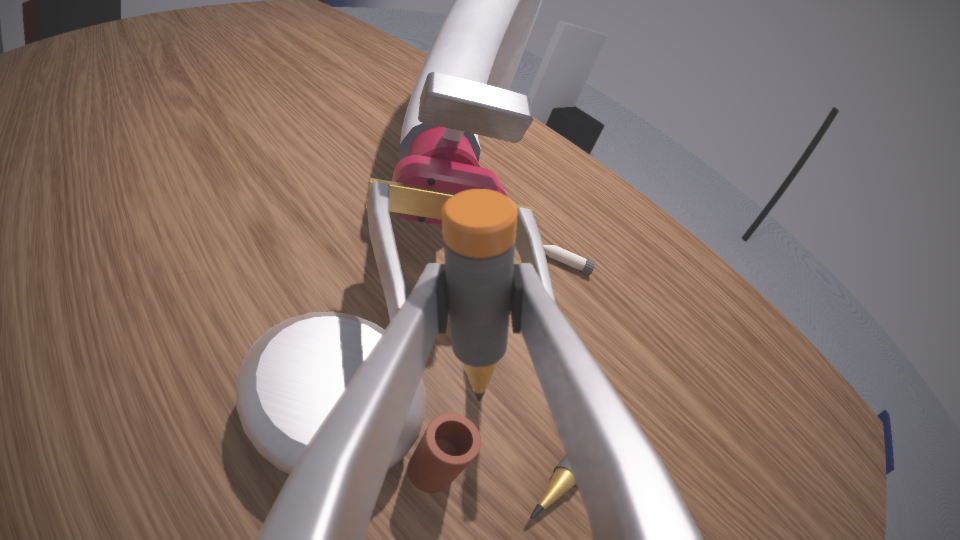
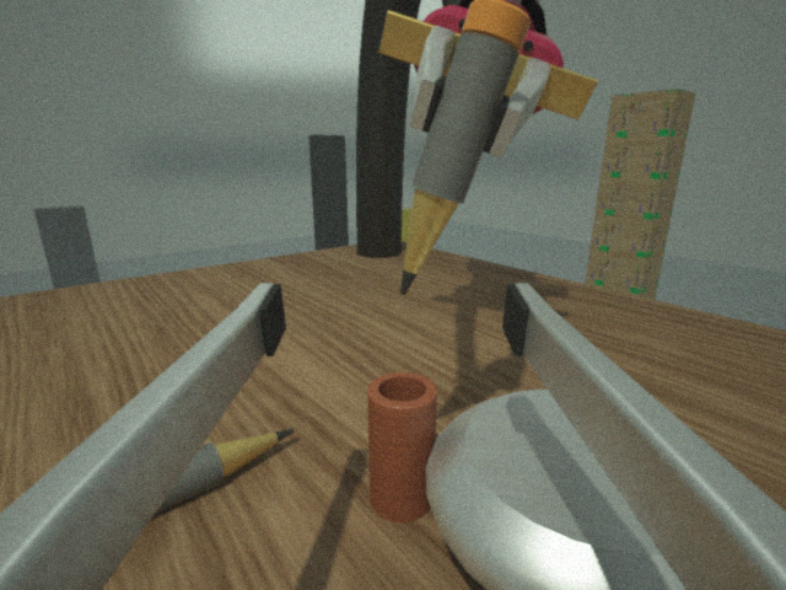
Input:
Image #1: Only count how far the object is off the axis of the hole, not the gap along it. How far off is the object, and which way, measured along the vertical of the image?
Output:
1.1 mm toward the top

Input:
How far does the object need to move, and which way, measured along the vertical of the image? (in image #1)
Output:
1.1 mm toward the bottom

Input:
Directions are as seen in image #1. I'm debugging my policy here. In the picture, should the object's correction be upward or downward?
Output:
Downward

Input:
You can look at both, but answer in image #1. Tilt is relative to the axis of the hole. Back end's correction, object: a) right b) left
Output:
a

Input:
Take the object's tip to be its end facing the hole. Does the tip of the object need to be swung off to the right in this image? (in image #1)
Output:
No.
